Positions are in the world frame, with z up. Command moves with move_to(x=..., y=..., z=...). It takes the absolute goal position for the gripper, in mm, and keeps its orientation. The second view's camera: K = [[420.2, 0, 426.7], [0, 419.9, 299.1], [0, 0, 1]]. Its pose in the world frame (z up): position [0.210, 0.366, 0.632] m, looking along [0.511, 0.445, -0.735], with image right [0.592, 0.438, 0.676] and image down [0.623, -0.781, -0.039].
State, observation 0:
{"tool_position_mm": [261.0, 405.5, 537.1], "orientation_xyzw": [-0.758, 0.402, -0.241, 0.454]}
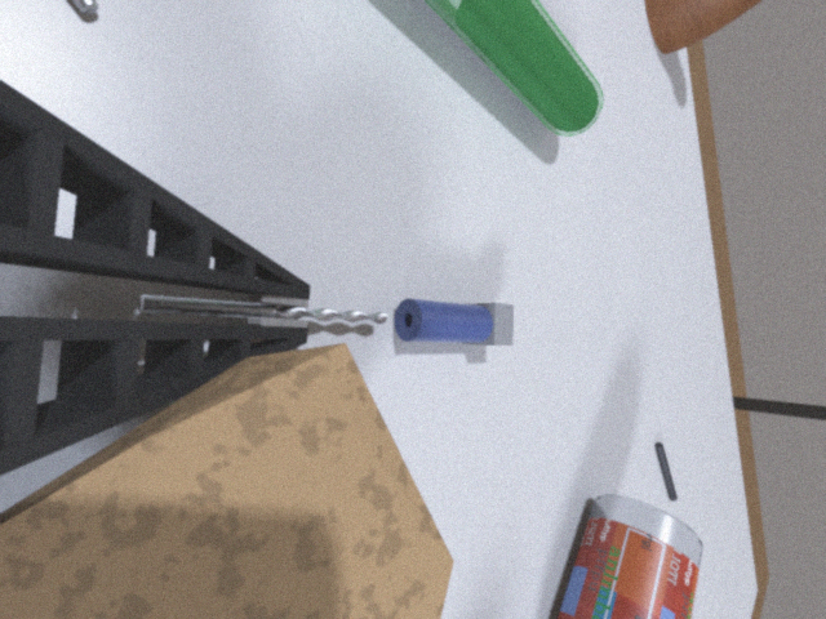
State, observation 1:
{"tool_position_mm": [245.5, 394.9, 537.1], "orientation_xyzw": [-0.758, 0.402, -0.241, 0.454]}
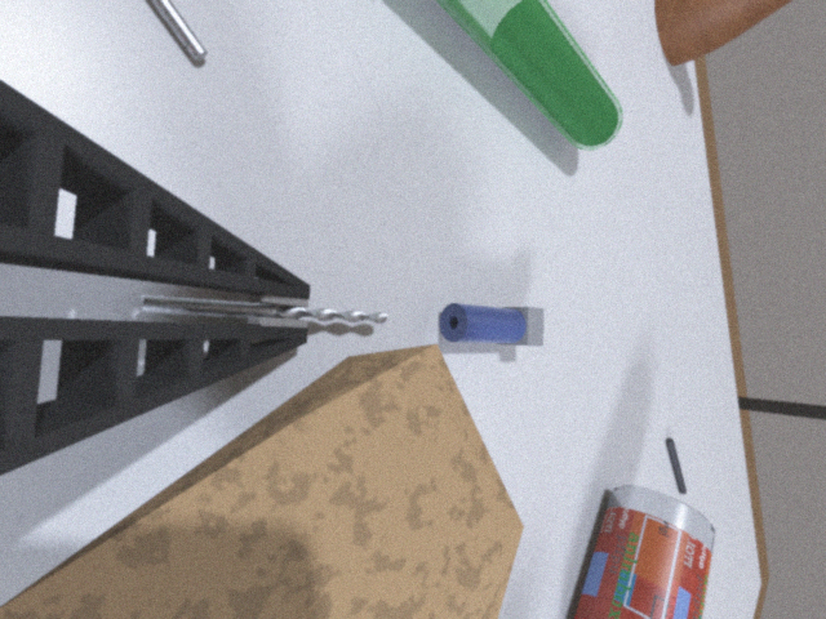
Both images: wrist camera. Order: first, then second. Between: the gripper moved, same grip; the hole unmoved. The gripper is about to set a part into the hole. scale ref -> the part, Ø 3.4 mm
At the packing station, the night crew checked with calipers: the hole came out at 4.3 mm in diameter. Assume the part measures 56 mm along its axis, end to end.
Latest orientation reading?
[-0.758, 0.402, -0.241, 0.454]
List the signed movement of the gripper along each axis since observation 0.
[-15.5, -10.6, 0.0]
